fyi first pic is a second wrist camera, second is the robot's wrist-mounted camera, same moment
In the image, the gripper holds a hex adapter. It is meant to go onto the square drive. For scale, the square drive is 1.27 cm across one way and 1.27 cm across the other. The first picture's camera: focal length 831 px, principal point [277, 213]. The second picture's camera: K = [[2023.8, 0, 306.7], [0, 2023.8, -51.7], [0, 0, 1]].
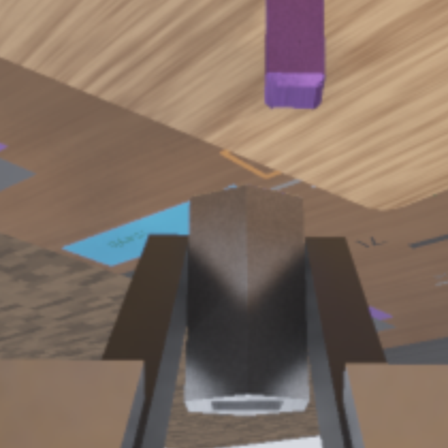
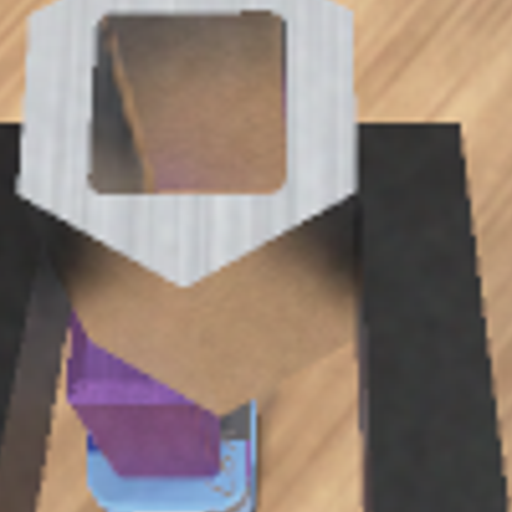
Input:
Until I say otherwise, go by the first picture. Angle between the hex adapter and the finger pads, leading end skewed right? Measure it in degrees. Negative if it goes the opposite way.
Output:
-1
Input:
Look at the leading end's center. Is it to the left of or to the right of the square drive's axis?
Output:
left
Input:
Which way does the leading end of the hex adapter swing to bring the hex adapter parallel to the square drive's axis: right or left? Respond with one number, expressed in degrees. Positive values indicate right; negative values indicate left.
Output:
+1
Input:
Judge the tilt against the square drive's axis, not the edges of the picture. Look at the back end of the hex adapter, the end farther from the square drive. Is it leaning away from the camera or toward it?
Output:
Away
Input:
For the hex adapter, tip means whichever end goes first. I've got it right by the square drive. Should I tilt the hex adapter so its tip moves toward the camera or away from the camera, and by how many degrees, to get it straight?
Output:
Tip away from the camera, 3°
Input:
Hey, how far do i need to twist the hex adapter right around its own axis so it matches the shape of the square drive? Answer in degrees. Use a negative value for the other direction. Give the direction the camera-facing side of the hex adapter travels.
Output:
0
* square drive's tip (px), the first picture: [294, 97]
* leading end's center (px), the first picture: [246, 208]
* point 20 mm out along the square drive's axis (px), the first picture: [294, 180]
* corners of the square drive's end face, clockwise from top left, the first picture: [270, 83], [320, 84], [316, 110], [269, 109]
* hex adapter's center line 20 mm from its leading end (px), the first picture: [246, 303]
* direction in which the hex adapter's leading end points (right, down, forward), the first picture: [-0.02, -0.93, 0.36]
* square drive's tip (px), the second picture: [132, 335]
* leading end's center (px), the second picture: [223, 266]
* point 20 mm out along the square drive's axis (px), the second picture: [113, 290]
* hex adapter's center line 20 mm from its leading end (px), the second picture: [208, 192]
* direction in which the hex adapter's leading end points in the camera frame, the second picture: [0.02, 0.42, 0.91]
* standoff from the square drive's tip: 26.1 mm
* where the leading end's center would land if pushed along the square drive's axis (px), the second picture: [234, 327]
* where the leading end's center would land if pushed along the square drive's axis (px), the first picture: [248, 98]
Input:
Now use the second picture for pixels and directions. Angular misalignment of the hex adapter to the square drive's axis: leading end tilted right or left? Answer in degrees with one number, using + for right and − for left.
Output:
+1
